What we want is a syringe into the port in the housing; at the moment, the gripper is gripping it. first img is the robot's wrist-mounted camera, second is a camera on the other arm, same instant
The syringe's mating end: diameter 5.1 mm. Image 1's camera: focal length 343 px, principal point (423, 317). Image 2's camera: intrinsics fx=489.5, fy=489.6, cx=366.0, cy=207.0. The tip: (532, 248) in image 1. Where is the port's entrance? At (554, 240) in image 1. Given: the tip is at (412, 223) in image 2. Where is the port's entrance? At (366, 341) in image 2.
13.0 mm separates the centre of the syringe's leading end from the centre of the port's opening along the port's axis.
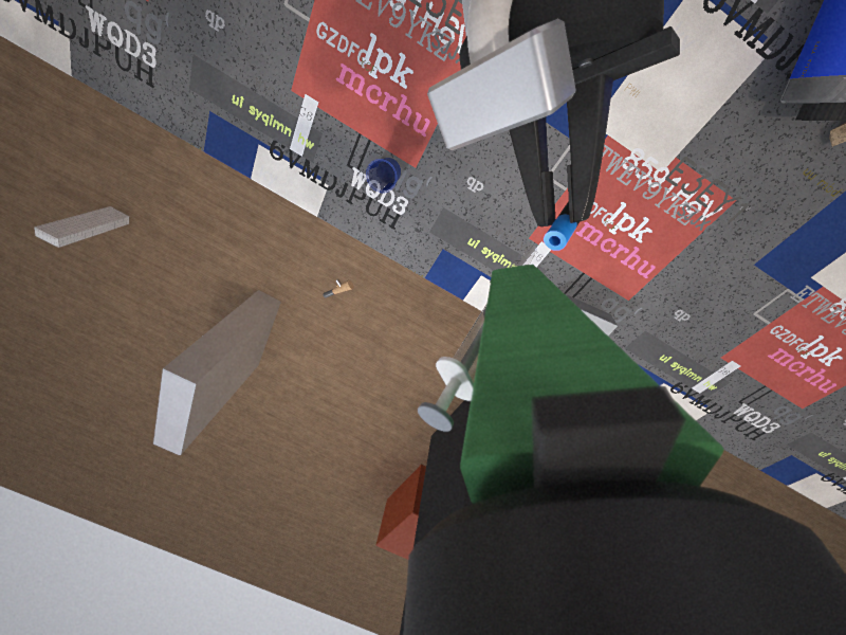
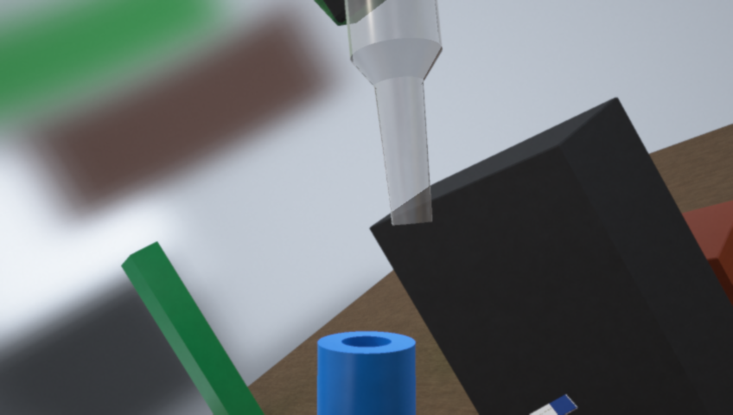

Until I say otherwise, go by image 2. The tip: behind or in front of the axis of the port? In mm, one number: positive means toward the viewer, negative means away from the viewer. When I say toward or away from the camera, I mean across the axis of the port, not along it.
4.4

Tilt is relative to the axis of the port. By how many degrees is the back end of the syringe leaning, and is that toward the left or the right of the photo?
5.3°, toward the left.

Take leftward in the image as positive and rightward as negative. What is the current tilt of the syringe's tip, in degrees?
-5.3°

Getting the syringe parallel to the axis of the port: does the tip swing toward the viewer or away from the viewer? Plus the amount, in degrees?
toward, 1.5°
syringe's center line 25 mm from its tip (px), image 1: (514, 279)
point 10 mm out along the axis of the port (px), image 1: (547, 252)
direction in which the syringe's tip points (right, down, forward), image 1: [0.49, -0.64, 0.59]
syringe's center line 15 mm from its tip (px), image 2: (398, 78)
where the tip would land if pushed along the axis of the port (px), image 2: (412, 351)
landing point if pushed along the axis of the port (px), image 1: (542, 233)

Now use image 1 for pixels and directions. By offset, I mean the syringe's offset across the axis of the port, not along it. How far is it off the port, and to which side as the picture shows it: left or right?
6.6 mm to the left

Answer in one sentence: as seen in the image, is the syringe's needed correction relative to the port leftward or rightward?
Its needed correction is rightward.
